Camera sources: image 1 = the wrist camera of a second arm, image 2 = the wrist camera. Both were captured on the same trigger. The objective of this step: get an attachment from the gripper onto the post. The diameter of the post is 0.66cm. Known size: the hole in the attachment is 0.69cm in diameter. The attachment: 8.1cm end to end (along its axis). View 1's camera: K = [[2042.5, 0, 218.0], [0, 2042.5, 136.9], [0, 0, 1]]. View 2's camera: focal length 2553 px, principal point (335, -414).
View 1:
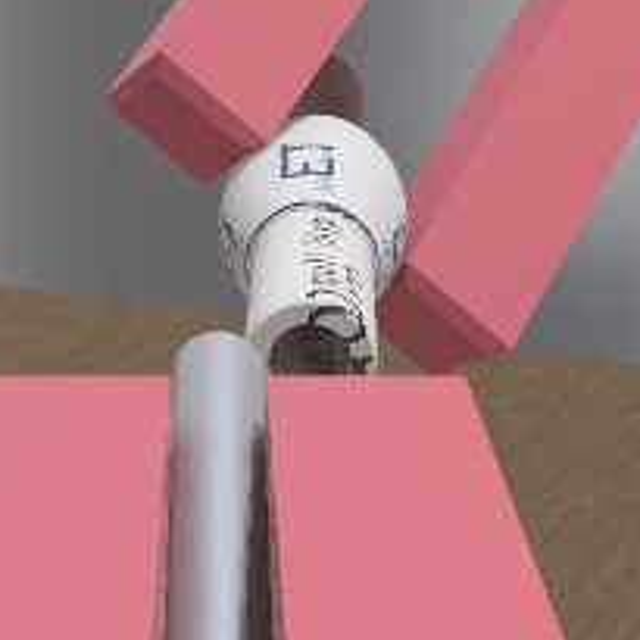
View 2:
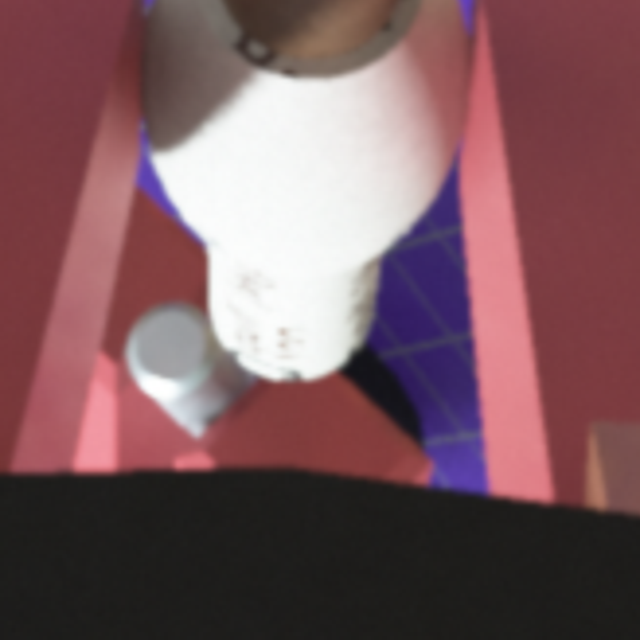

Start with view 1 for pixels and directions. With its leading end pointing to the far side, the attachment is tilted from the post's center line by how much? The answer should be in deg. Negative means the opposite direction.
-11
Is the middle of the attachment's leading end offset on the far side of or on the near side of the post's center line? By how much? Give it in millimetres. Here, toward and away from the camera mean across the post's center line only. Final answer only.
7.9 mm to the far side
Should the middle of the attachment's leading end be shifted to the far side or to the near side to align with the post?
near side
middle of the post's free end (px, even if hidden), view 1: (218, 363)
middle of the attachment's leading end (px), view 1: (310, 363)
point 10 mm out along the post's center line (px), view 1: (218, 292)
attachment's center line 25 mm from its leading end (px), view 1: (312, 257)
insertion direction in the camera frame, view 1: [0.00, 0.47, -0.89]
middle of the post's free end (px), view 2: (170, 346)
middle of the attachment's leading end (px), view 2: (292, 299)
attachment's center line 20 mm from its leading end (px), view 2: (298, 191)
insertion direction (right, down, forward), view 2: [0.14, 0.47, 0.87]
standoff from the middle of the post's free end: 11.3 mm
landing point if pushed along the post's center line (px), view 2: (316, 335)
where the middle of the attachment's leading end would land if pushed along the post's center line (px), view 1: (315, 446)
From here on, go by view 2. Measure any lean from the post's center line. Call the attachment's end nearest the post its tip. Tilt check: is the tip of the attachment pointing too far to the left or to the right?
left
